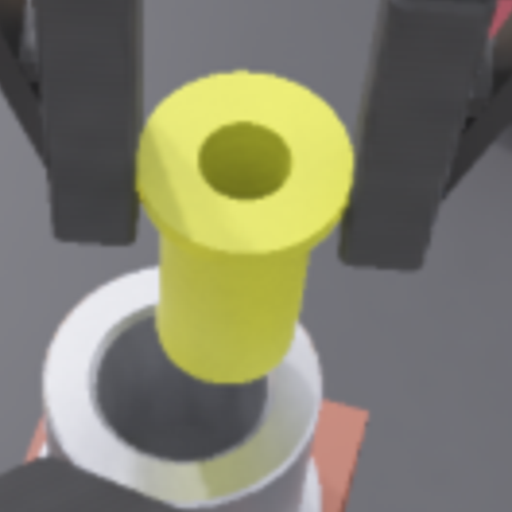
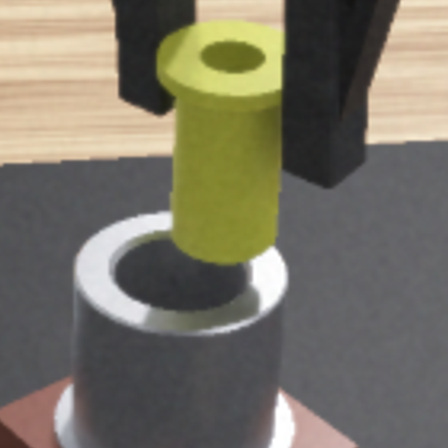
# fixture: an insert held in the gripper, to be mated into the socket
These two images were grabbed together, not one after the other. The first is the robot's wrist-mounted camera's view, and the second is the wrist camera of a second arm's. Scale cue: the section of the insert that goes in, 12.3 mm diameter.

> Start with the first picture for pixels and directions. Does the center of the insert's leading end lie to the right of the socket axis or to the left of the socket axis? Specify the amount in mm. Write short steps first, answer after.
Tip at (226, 322), socket at (182, 380)
Gap along the axis ≈ 5.0 mm
Pushed straight in, it lands at (223, 352)
Its miss has a component of 39.5 px right
Scale that way ≈ 11.1 px/mm
Offset = 39.5 / 11.1 = 3.6 mm
=> Right, 3.6 mm
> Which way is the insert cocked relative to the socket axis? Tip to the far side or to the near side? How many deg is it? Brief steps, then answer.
Tip at (226, 322)
20 mm back along its center line: (241, 188)
If it were straight, that would be at (239, 182)
The difference has a component of 5.4 px to the near side
At about 10.5 px/mm, that's 5.4 / 10.5 = 0.5 mm
Its top leans asin(0.5 / 20) = 1° that way, so its tip points to the far side
=> Far side, 1 degree
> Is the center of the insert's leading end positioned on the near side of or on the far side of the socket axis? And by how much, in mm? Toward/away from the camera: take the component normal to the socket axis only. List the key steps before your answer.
The first picture: tip at (226, 322), socket at (182, 380)
The second picture: tip at (223, 232), socket at (180, 269)
Let g be the gap along the axis, d the offset away from the first picture's camera, and s the offset to the right in the first picture
s ≈ 3.6 mm
In the first picture it looks 5.2 mm out along the axis: 0.51 g + 0.86 d - 0.02 s = 5.2
In the second picture it looks 4.4 mm out along the axis: 0.83 g + 0.46 d - 0.33 s = 4.4
Solving: g = 5.0 mm, d = 3.2 mm
=> Far side, 3.2 mm
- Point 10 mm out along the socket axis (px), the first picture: (185, 319)
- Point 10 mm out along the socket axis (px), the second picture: (184, 197)
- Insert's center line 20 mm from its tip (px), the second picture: (231, 84)
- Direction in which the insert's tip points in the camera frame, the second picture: [-0.01, 0.85, 0.52]
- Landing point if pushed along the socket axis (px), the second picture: (221, 268)
